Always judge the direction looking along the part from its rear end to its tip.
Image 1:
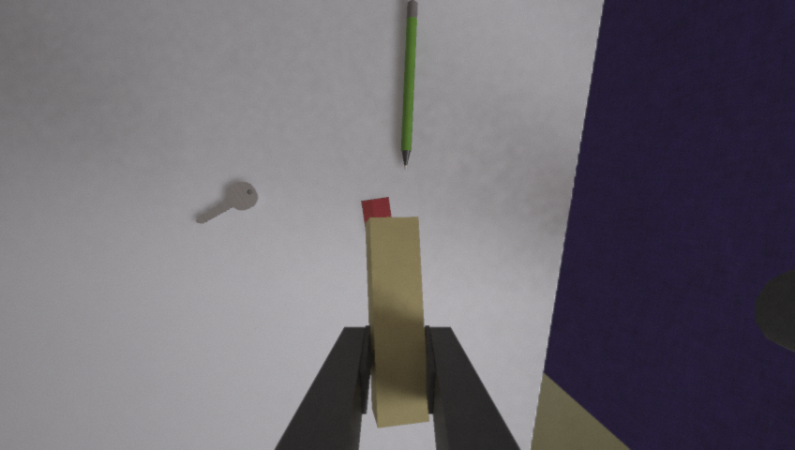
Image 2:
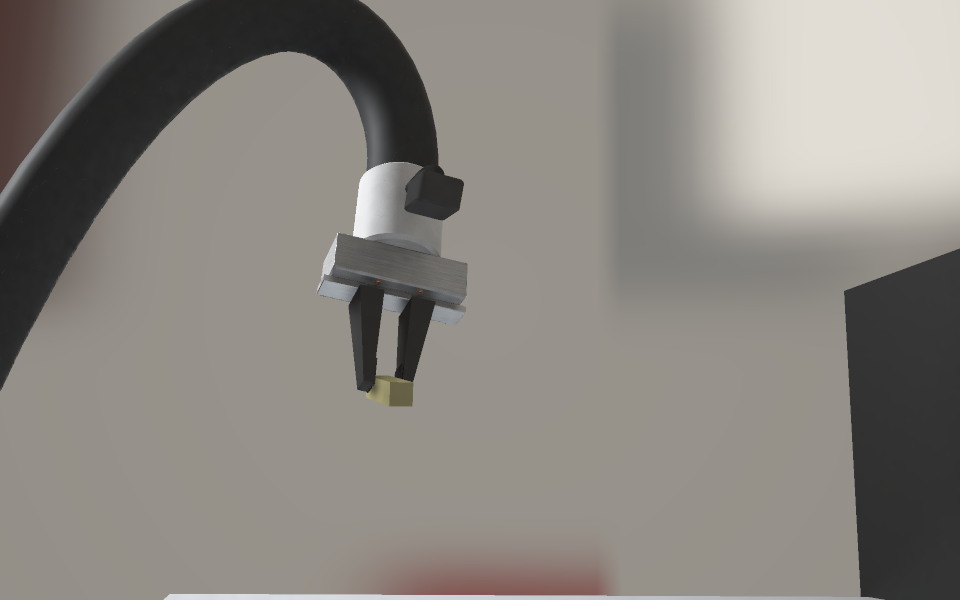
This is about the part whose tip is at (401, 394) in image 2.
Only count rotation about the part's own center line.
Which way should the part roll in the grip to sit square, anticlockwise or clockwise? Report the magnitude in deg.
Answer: 10.4° anticlockwise
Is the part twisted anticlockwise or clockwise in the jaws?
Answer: Clockwise
